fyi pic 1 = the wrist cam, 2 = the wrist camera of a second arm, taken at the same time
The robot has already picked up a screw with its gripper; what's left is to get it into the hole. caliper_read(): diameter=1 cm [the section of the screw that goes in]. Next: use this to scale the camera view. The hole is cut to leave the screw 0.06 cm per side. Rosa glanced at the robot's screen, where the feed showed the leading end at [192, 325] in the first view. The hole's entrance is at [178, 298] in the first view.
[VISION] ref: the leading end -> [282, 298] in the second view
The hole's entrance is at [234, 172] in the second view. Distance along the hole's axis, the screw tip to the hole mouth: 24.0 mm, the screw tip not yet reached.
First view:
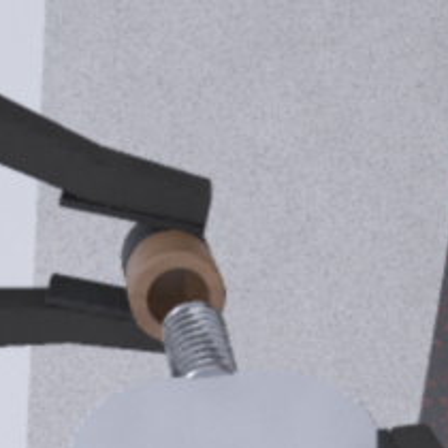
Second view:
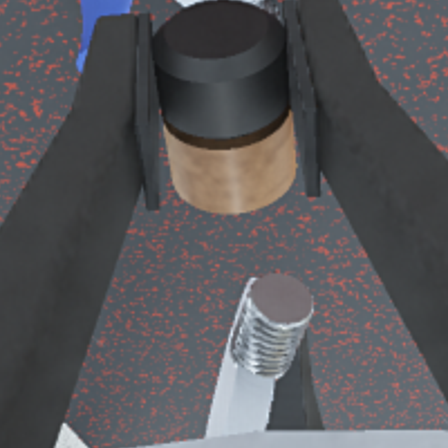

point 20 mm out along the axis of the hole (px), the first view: [193, 344]
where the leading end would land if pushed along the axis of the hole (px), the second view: [270, 176]
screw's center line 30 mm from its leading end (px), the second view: [238, 407]
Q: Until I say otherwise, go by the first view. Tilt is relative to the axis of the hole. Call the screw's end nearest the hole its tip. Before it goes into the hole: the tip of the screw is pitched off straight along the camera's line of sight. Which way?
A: Toward the lens
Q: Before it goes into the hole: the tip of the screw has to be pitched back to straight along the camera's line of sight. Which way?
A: Away from the lens
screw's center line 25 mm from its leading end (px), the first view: [221, 442]
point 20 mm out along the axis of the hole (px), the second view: [246, 274]
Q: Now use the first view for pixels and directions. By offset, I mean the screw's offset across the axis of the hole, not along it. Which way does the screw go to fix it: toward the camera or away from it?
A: Away from the camera, 4.9 mm.
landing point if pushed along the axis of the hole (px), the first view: [174, 271]
